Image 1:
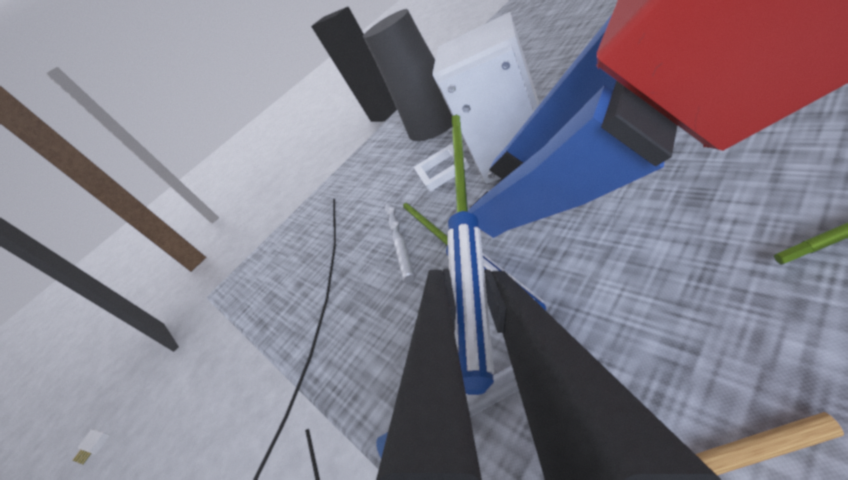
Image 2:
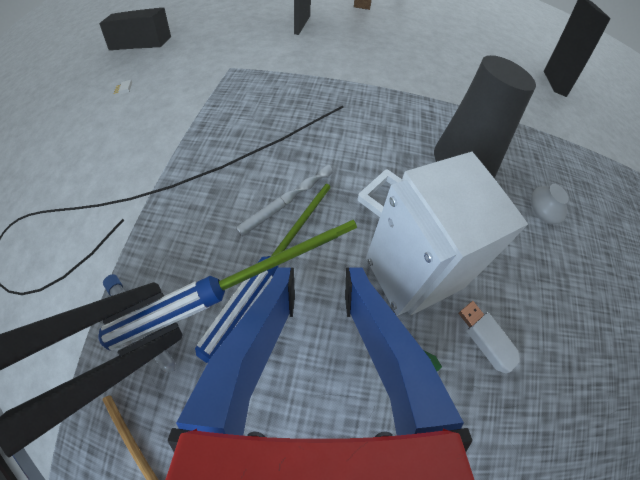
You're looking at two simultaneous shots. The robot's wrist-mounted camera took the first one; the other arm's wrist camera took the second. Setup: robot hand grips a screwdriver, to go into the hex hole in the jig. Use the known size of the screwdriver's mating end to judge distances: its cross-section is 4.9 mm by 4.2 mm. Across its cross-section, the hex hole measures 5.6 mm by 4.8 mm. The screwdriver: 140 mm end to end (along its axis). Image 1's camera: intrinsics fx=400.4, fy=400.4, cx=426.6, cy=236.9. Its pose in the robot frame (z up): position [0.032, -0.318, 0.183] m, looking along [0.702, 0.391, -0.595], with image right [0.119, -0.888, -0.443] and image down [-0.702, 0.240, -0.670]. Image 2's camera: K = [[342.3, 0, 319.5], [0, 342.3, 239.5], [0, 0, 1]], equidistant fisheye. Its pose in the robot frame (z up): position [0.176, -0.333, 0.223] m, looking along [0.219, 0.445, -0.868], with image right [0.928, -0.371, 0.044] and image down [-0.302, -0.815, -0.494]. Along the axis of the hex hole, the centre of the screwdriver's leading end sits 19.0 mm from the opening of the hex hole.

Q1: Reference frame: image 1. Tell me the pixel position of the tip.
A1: (456, 117)

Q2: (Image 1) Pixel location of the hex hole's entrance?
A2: (466, 108)

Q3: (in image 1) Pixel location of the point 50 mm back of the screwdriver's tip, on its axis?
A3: (460, 186)

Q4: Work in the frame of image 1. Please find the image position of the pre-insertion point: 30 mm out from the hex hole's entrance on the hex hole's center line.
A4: (465, 135)

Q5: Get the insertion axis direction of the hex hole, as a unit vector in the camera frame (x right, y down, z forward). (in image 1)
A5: [0.09, -0.69, 0.71]

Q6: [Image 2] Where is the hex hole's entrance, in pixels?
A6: (390, 222)

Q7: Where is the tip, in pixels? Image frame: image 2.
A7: (355, 223)

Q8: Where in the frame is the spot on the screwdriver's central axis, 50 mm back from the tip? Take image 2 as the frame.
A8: (255, 270)

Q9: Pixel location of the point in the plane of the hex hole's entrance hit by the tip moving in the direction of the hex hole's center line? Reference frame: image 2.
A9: (390, 211)

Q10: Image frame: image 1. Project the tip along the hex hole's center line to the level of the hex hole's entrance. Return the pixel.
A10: (457, 101)

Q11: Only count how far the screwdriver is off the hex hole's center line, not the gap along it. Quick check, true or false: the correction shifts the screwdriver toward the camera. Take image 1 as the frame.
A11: False

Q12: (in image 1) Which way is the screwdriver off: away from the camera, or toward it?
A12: toward

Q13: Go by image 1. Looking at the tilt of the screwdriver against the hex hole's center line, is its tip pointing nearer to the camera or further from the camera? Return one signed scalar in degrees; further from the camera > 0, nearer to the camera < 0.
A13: -9.5

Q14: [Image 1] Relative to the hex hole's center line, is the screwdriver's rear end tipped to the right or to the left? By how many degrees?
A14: Right, 5.0°

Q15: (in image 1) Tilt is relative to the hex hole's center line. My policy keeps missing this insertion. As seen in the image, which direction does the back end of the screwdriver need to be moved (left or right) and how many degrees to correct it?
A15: Left, 5.0 degrees

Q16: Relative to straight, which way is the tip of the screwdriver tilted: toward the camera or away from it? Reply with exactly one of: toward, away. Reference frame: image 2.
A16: toward

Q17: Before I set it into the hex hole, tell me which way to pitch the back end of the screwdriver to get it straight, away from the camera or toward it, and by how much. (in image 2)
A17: Toward the camera by 9.5°
